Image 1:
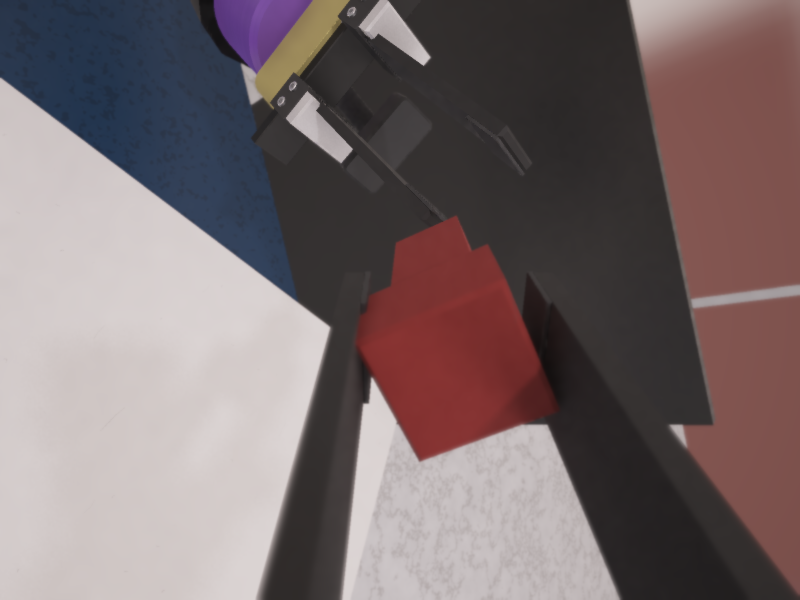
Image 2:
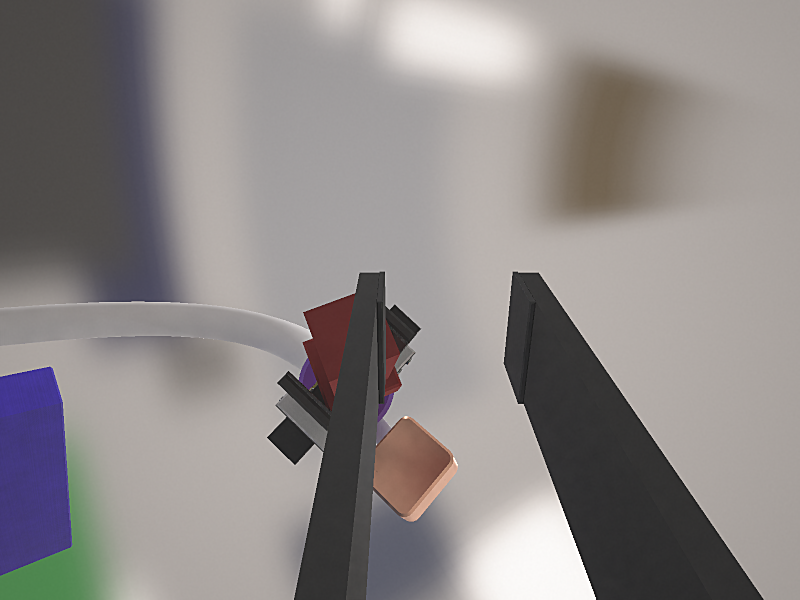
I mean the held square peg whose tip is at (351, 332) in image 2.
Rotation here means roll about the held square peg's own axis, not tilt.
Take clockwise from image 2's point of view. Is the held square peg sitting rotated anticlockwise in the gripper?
no
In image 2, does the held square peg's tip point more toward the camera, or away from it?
toward
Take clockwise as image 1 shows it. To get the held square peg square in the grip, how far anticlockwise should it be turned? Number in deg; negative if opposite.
-25.2
